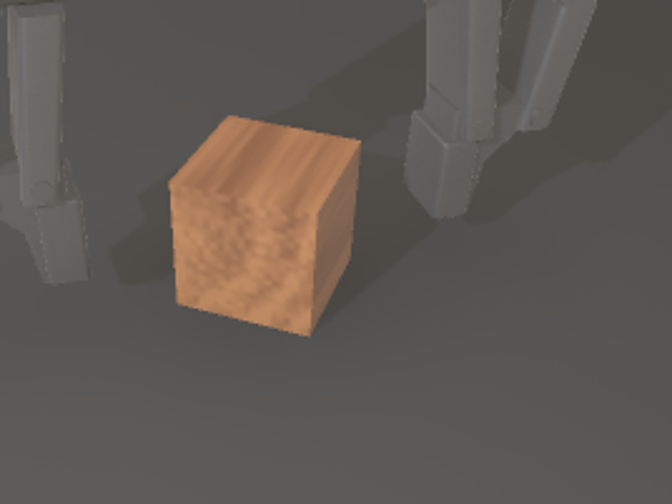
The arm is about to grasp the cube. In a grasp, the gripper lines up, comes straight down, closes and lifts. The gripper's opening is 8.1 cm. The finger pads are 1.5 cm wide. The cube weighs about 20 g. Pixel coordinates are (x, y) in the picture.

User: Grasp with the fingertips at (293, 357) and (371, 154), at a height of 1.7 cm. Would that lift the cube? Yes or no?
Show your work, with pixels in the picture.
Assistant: Way in: clear.
The fingers overlap it by 1.5 cm from their tips.
Width at the pads: 3.2 cm
Once gripped, the pads press on it head-on.
Weight: about 20 g
Center of mass: (268, 223), 1.5 cm horizontally from the middle of where it's gripped
The pads can hold that.
Answer: Yes
